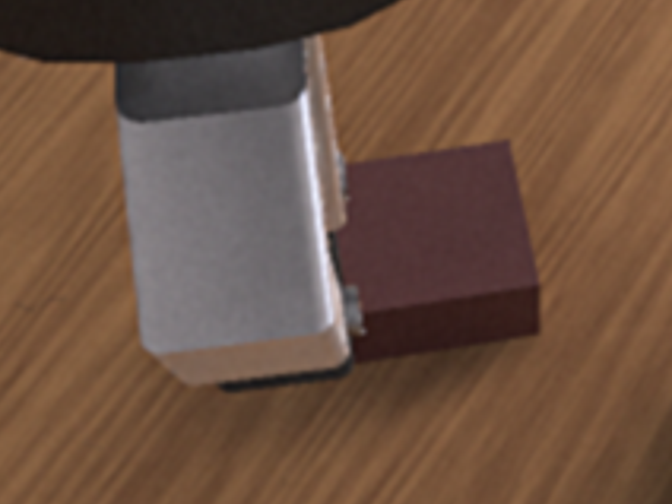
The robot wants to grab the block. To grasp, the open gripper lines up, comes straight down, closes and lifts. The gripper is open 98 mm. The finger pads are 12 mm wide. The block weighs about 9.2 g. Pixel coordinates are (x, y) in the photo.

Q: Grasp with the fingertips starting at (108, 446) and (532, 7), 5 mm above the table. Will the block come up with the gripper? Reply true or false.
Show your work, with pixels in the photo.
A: Way in: clear.
The fingers overlap it by 9 mm from their tips.
They meet a corner or a slope.
That's too steep for friction to hold.
Answer: false
